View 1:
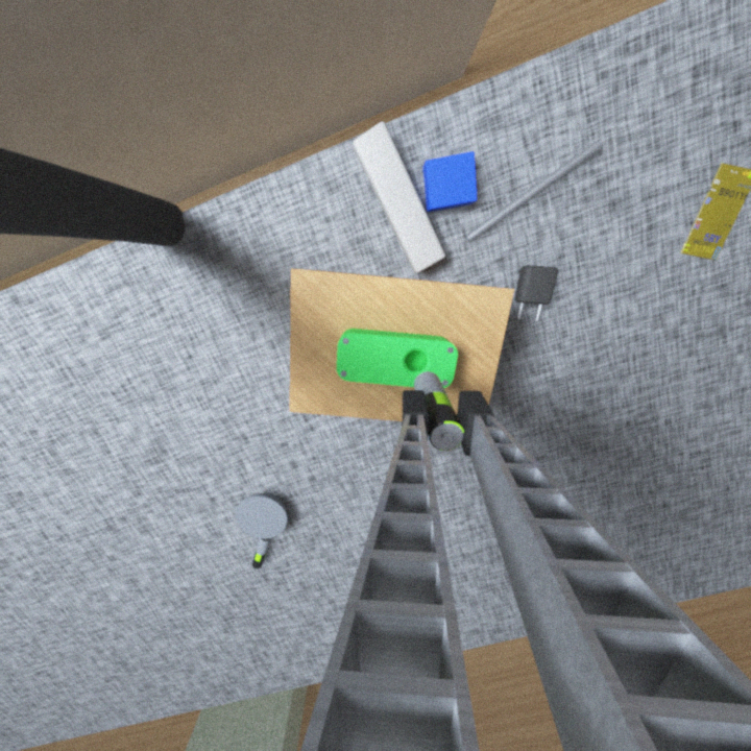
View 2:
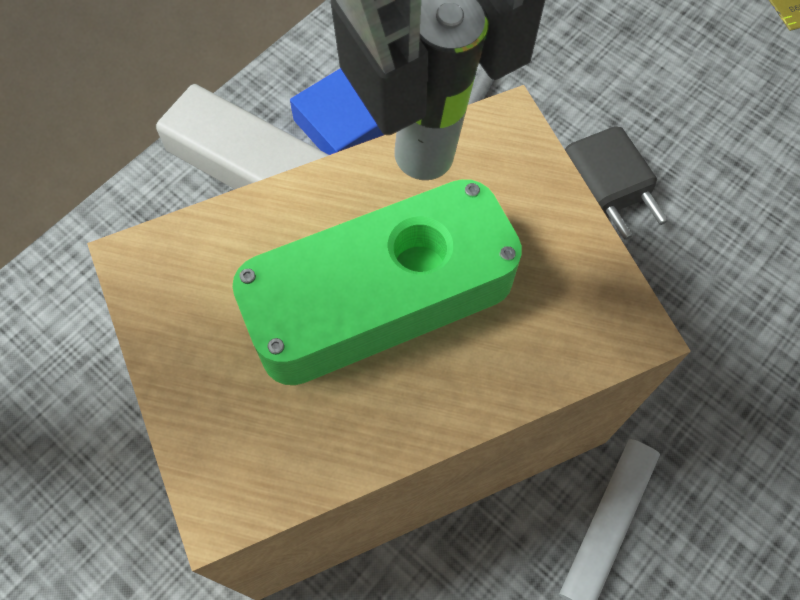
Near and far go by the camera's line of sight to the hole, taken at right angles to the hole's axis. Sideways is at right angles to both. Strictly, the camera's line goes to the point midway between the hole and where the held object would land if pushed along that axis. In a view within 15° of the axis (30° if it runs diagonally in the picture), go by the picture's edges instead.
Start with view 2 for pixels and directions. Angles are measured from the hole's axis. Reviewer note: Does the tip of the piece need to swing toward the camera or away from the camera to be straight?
The tip needs to swing 5° toward the camera.
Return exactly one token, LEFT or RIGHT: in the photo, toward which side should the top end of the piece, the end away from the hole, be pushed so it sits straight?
LEFT
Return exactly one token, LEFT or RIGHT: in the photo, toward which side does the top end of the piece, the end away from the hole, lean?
RIGHT
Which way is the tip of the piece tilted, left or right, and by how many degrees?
Left, 4 degrees
